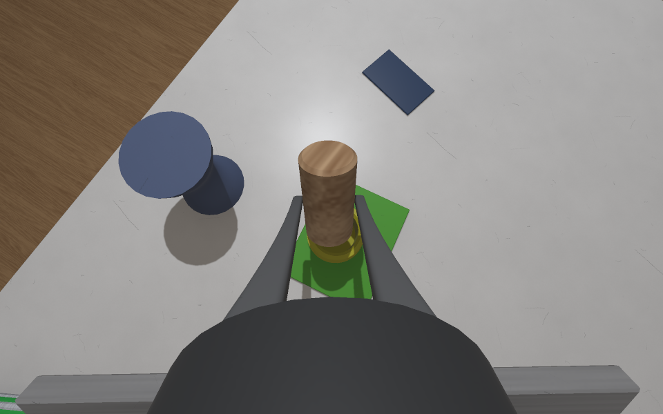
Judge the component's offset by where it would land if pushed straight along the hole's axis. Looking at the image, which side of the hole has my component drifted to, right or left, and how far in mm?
Left, 4.7 mm
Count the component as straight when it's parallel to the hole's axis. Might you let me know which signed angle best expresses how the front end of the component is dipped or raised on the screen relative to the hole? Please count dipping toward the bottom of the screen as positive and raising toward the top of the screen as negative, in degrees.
+34°
